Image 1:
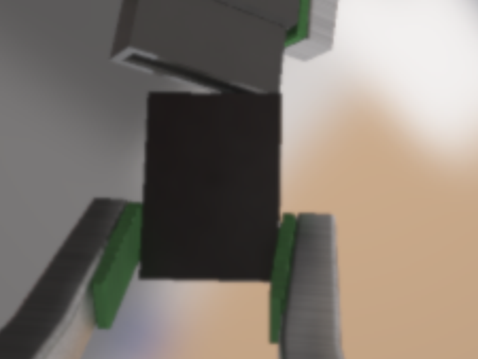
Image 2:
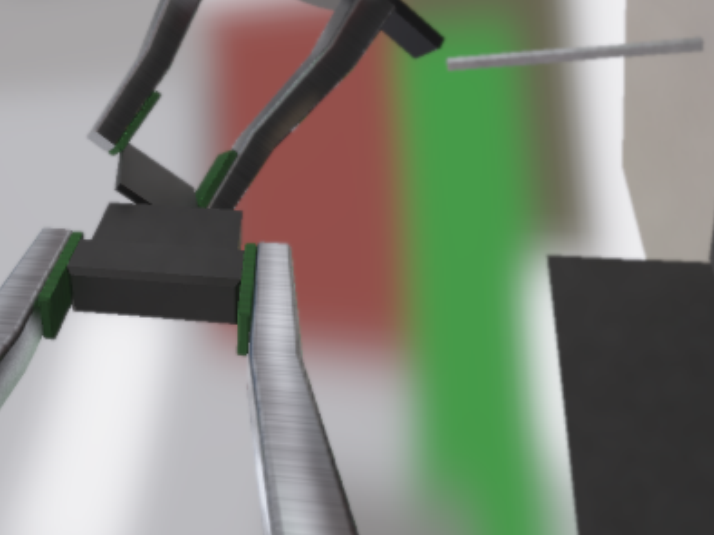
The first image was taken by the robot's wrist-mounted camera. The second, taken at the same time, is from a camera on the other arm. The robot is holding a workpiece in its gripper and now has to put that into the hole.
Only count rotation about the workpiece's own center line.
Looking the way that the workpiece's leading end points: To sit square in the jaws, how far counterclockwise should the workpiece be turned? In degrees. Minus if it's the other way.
1

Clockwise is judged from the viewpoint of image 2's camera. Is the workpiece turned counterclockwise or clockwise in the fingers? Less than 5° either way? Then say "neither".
neither

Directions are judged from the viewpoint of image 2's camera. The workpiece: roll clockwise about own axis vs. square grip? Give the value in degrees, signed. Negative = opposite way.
-1

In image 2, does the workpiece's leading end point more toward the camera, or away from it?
toward
